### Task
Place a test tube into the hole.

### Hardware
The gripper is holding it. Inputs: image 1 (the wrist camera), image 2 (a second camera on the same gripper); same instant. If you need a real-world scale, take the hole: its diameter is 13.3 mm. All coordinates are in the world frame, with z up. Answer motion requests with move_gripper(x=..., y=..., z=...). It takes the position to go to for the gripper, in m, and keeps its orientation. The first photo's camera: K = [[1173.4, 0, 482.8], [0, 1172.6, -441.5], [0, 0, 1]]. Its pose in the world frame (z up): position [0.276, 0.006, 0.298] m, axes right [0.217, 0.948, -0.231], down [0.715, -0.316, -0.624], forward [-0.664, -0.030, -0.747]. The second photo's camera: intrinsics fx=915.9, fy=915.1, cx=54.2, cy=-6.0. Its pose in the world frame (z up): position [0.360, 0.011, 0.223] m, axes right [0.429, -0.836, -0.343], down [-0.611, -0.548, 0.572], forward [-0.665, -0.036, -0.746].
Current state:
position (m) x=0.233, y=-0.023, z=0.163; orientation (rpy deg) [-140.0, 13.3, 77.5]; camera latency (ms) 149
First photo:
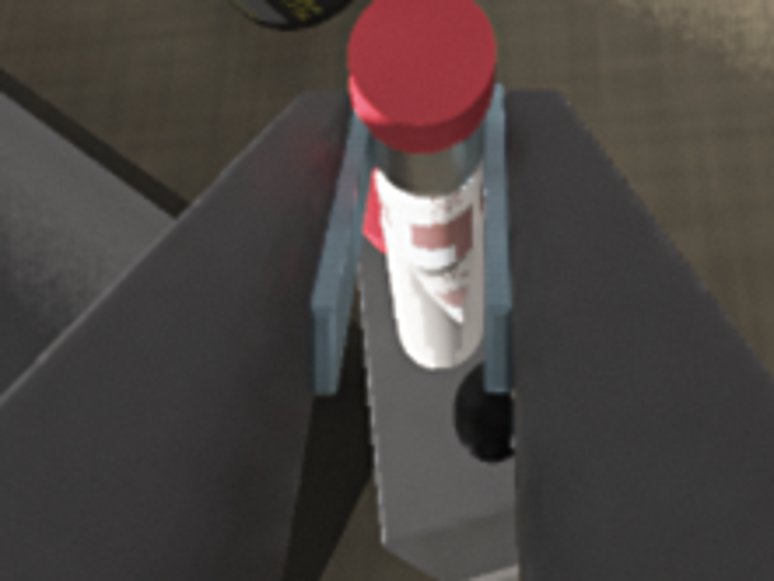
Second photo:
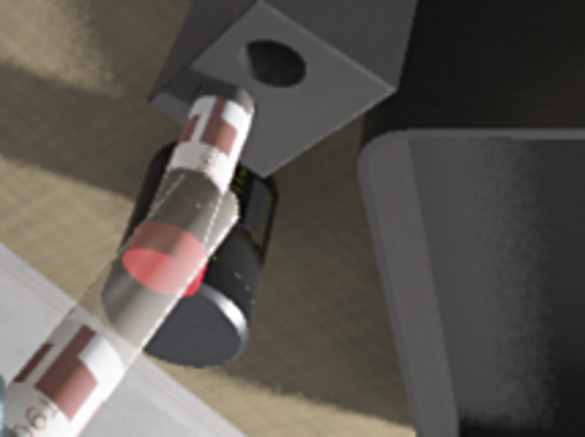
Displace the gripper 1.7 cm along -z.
move_gripper(x=0.233, y=-0.023, z=0.146)

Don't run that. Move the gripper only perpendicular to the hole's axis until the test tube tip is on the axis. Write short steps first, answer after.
Now at x=0.233, y=-0.023, z=0.163
Move by x=0.003, y=-0.002, z=0.000
x: 0.233 + 0.003 = 0.236
y: -0.023 - 0.002 = -0.025
z: 0.163 + 0.000 = 0.163
Answer: move_gripper(x=0.236, y=-0.025, z=0.163)
